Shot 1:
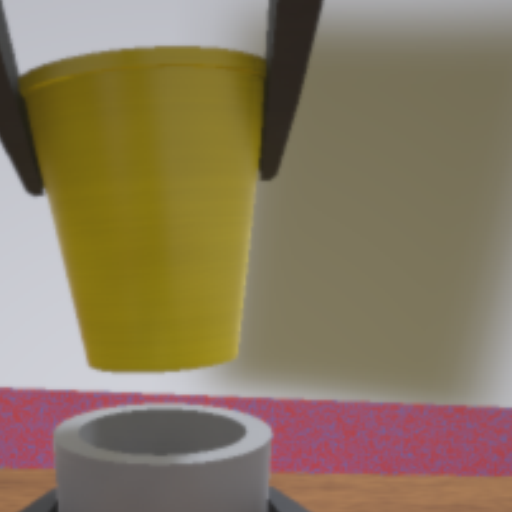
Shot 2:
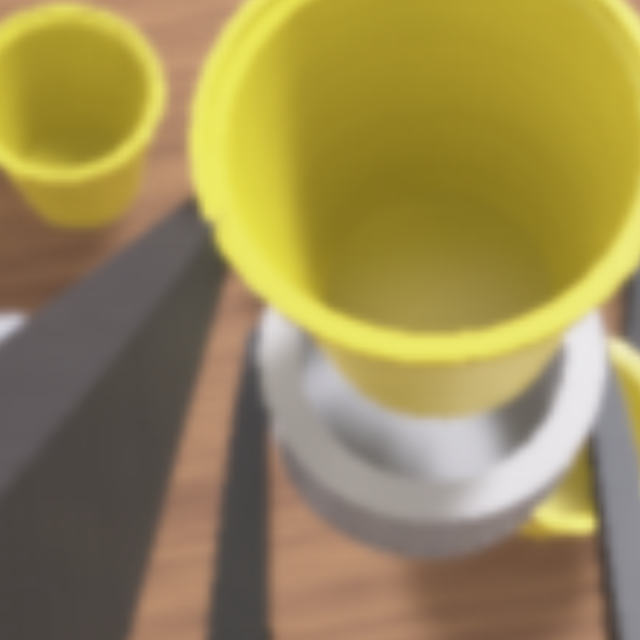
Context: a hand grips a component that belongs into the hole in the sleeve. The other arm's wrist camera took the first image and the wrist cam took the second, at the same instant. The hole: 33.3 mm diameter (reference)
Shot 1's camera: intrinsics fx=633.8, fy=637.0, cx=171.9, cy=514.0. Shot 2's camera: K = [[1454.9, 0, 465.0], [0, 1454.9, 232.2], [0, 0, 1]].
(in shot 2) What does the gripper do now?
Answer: Swing the component's tail end 3° to the right, pivoting on its tip. Then push it straight in.
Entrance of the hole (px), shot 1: [162, 429]
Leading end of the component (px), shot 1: [162, 358]
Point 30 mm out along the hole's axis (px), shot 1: [160, 266]
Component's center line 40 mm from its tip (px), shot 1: [147, 115]
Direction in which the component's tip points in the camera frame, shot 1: [0.06, 0.92, 0.39]
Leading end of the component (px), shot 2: [439, 300]
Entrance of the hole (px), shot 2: [433, 349]
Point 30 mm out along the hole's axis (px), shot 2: [446, 260]
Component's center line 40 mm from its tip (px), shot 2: [436, 149]
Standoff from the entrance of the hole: 13 mm
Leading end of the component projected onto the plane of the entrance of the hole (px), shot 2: [434, 337]
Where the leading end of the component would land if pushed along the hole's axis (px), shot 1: [163, 427]
